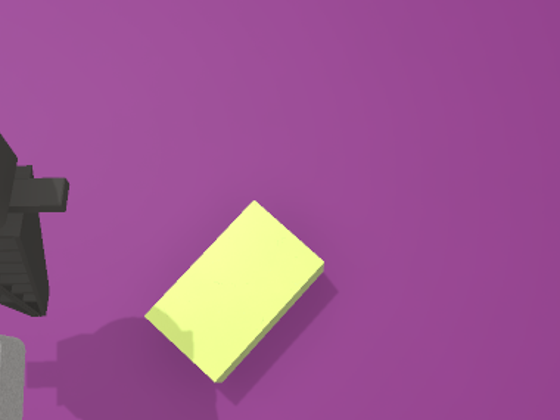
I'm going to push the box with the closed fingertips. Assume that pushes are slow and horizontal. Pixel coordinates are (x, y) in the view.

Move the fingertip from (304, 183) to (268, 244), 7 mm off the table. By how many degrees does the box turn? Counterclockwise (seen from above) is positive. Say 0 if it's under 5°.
0

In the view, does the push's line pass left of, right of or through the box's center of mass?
Through it

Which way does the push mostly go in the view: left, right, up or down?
down
